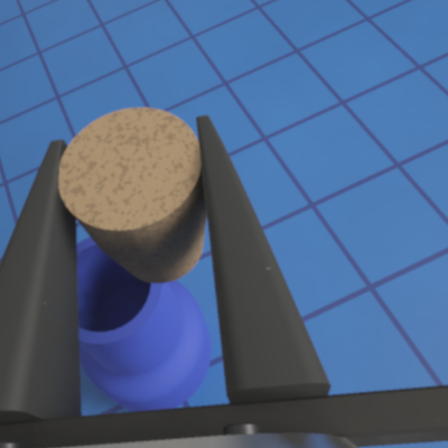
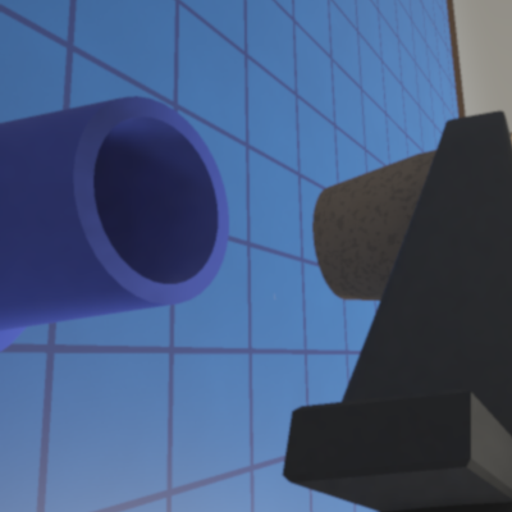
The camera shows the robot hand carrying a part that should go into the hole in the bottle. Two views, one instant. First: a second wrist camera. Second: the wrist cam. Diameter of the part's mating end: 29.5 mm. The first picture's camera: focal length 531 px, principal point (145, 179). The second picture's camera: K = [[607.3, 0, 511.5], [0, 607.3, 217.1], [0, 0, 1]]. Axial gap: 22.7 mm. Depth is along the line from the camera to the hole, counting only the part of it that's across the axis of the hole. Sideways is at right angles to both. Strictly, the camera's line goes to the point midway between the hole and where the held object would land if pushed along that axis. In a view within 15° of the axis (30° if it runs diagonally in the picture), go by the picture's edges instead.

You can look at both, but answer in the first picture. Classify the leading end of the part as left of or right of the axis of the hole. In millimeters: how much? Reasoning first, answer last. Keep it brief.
Leading end at (161, 243), hole at (104, 284)
Gap along the axis ≈ 22.7 mm
Pushed straight in, it lands at (174, 275)
Its miss has a component of 65.5 px right
Scale that way ≈ 3.25 px/mm
Offset = 65.5 / 3.25 = 20.2 mm
=> right, 20.2 mm
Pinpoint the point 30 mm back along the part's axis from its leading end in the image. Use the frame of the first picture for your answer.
(136, 185)
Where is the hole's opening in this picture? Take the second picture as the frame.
(164, 200)
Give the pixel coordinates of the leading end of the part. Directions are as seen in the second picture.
(340, 242)
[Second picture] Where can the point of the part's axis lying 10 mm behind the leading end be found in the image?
(387, 235)
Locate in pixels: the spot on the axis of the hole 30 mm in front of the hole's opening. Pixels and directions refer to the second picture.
(322, 172)
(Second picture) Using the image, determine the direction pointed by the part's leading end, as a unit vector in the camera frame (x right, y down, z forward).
[-0.98, 0.16, 0.14]
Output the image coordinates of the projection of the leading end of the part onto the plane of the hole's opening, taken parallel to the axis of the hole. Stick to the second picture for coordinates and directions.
(237, 259)
